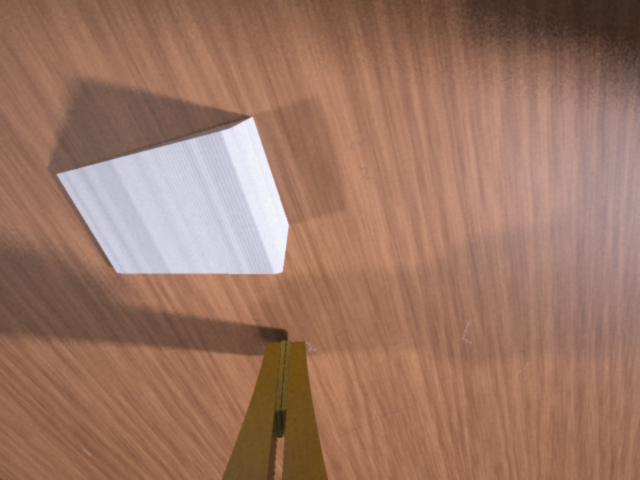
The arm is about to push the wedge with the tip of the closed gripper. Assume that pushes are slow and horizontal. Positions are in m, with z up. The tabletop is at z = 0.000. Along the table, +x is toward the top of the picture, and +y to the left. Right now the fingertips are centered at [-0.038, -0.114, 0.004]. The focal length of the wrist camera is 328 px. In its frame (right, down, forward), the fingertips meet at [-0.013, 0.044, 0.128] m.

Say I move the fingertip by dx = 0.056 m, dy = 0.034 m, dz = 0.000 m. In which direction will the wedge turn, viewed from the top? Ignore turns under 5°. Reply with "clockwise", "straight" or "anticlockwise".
clockwise

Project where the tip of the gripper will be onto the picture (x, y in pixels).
[171, 220]

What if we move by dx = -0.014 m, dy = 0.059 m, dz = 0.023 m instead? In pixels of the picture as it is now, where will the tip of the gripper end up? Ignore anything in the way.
[110, 438]
